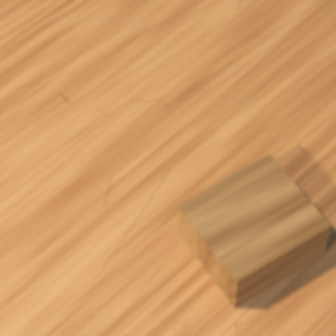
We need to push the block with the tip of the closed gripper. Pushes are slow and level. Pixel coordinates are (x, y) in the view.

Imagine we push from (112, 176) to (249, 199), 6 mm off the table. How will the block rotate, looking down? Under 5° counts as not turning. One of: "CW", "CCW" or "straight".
CW
